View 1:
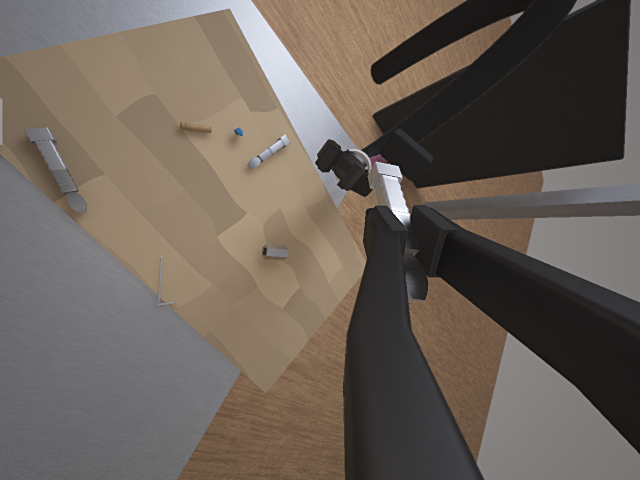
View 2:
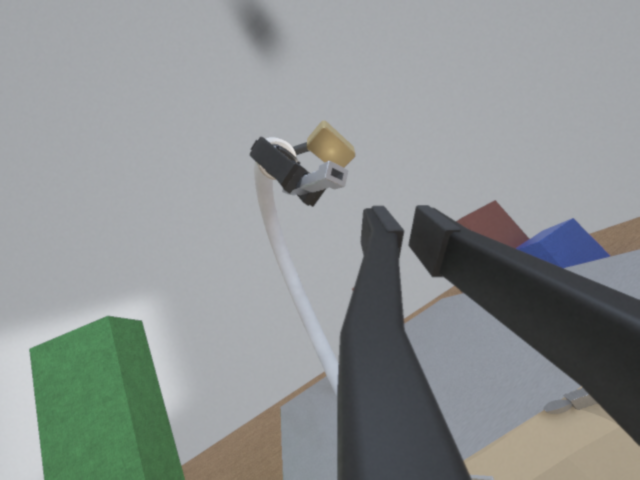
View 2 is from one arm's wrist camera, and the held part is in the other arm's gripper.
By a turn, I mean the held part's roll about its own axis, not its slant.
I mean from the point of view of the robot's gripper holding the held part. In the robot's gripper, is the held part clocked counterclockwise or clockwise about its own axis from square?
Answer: Clockwise
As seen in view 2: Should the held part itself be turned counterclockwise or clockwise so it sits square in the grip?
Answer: Clockwise
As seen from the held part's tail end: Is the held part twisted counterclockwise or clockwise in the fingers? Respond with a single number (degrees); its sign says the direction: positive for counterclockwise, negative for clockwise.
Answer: -13
